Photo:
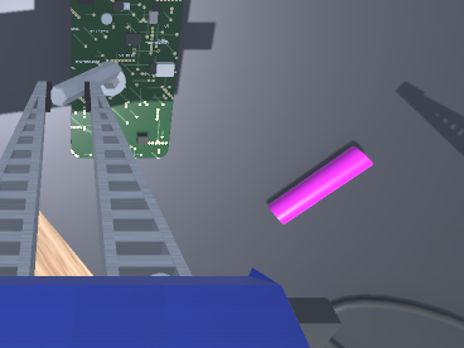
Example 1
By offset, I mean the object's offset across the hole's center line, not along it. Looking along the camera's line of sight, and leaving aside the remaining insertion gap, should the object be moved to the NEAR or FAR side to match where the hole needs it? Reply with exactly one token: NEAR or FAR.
FAR

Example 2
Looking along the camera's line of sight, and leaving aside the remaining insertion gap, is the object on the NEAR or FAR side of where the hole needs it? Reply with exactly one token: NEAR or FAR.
NEAR

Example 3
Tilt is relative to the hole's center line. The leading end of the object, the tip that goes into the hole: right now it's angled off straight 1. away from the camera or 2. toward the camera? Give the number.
1

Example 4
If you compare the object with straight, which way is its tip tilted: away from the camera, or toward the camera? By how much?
Away from the camera, 14 degrees

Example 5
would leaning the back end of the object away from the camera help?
yes

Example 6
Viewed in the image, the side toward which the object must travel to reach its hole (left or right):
Left

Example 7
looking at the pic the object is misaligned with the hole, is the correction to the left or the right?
to the left

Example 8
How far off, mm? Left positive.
-3 mm

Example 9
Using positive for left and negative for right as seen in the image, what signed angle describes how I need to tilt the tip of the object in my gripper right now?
32°

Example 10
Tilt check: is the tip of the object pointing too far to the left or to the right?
right

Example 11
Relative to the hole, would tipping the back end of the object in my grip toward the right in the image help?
Yes
